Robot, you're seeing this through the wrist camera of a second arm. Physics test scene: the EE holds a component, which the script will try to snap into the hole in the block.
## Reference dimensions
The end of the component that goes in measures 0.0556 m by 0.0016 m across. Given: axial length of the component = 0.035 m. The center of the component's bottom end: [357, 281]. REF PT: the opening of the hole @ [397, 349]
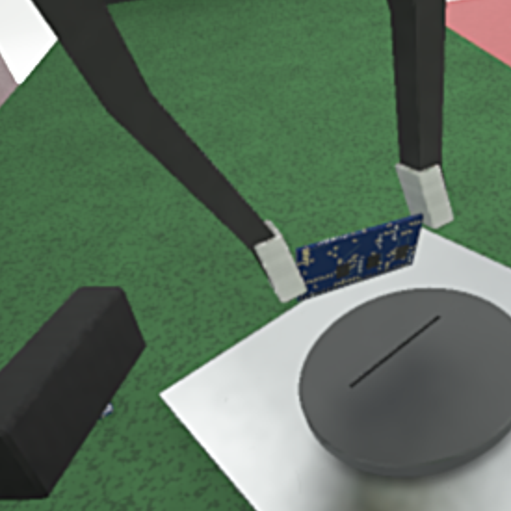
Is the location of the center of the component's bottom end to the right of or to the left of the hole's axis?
left
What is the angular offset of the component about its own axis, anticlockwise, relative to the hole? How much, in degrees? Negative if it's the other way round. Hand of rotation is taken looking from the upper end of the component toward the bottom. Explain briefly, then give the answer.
Across its bottom, its midline runs from [298, 300] to [410, 264]
Matched to the hole, that would run from [307, 313] to [400, 253]
So it's rolled about 16° clockwise
Answer: -16
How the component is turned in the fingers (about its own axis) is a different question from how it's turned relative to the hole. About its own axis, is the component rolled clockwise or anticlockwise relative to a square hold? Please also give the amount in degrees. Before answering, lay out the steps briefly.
Across its bottom, its midline runs from [298, 300] to [410, 264]
Square in the fingers, that would run from [300, 303] to [408, 262]
So it's rolled about 3° clockwise
Answer: clockwise, 3°
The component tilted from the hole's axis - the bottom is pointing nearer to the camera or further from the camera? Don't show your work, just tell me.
further
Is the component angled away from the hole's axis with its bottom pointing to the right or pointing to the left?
left
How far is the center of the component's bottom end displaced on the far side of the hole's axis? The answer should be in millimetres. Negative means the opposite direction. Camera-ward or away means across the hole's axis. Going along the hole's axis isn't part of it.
16.9
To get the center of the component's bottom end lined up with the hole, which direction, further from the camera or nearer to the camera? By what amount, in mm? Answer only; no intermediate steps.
nearer, 16.9 mm
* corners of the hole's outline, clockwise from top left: [349, 384], [437, 315], [440, 317], [352, 387]
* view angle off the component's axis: 36°
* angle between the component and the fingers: 34°
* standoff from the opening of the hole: 30.5 mm
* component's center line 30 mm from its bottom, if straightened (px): [343, 226]
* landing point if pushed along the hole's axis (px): [369, 330]
